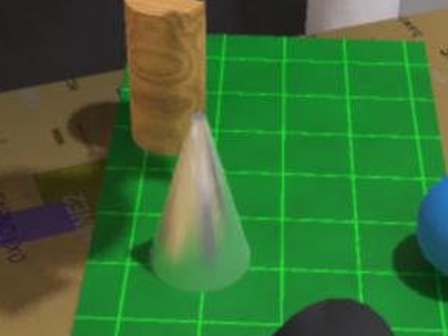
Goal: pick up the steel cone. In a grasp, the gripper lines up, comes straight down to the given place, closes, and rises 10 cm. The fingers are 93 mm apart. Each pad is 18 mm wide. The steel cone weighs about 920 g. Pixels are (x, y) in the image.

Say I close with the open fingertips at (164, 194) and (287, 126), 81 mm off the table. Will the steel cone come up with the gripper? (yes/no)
no
